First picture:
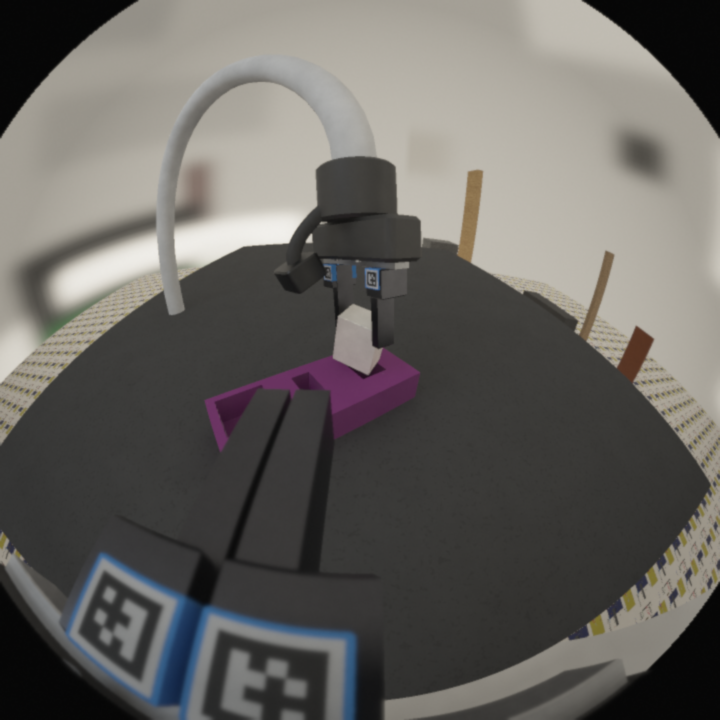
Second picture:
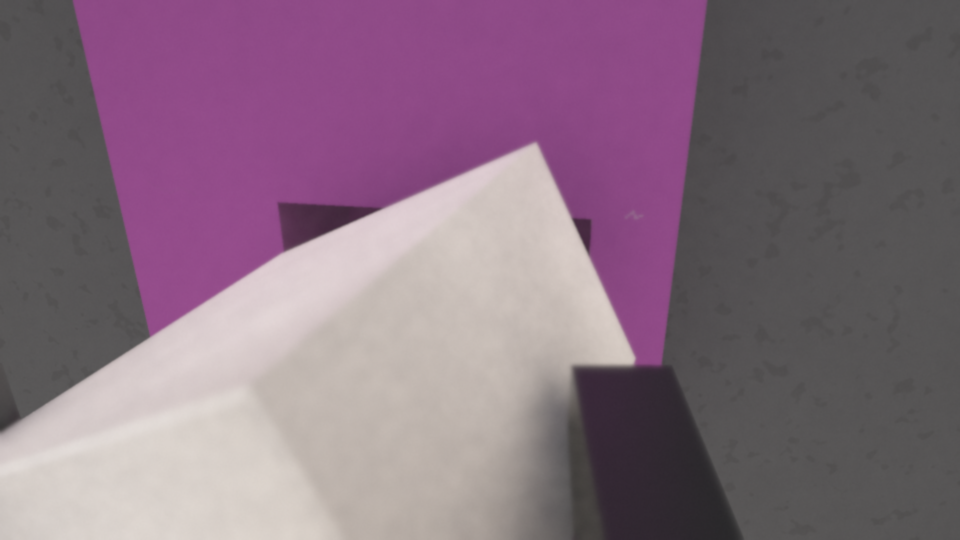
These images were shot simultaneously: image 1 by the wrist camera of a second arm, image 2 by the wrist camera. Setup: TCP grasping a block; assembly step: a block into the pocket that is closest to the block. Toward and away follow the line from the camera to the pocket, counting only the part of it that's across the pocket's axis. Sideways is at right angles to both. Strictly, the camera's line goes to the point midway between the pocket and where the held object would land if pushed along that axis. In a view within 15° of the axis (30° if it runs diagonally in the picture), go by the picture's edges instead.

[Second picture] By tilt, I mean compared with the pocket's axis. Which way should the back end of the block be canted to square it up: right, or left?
It should be canted right.
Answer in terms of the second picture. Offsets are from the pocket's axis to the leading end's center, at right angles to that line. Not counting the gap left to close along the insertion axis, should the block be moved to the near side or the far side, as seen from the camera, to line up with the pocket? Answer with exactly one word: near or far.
far
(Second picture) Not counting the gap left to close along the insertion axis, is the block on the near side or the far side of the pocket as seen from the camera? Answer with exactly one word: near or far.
near
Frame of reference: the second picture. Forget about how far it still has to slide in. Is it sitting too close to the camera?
Yes
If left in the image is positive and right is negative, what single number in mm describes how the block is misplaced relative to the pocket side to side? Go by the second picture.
-1.3 mm
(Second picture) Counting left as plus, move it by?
1.3 mm
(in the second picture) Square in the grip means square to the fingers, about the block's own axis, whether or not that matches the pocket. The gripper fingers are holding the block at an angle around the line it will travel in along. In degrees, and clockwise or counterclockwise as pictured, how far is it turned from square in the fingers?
27.7 degrees, counterclockwise
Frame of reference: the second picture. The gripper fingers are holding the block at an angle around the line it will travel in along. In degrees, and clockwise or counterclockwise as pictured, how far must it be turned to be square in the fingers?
27.7 degrees, clockwise
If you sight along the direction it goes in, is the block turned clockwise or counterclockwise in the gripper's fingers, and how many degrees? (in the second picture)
Counterclockwise, 27.7 degrees
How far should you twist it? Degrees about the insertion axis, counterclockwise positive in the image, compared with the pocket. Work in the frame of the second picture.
-27.8
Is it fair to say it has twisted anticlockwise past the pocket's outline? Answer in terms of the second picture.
Yes
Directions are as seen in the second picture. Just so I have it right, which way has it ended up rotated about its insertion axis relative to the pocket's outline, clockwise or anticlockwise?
Anticlockwise
